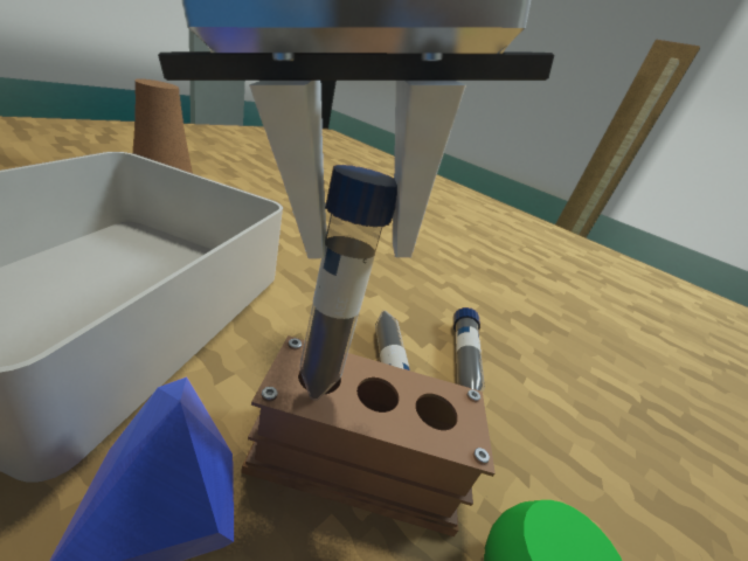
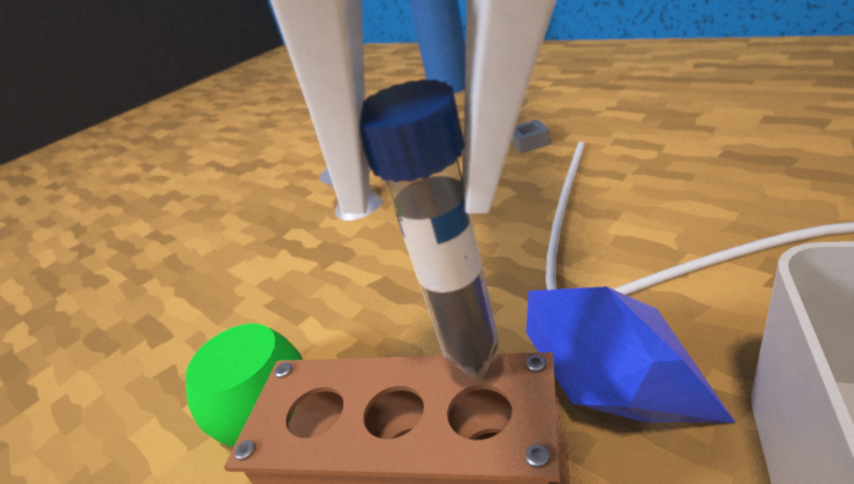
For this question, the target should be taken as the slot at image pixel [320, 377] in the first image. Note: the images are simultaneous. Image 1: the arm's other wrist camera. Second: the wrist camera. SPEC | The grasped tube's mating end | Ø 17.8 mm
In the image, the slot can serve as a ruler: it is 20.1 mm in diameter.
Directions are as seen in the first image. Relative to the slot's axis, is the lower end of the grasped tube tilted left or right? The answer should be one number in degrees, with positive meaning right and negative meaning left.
-0.4

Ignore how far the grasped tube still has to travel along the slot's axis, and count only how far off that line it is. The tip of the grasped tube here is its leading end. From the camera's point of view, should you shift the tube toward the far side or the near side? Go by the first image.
The far side

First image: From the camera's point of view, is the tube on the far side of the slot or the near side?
The near side

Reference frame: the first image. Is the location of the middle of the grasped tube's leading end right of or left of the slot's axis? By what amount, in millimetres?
Left, 0.4 mm

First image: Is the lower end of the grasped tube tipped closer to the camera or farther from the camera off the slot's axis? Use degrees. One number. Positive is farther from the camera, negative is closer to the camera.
-4.4

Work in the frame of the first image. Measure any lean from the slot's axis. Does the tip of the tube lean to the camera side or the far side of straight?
It leans to the camera side, by 4.4°.
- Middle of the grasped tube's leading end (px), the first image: (314,396)
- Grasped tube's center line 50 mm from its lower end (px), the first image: (338,298)
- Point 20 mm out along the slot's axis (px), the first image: (327,345)
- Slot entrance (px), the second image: (479,410)
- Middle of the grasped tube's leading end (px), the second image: (478,373)
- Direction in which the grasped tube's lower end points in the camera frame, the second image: [0.23, 0.76, 0.61]
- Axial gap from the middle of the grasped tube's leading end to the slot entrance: 1.7 mm
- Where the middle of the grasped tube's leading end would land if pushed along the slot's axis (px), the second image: (479,377)
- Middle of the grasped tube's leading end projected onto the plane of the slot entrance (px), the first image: (314,399)
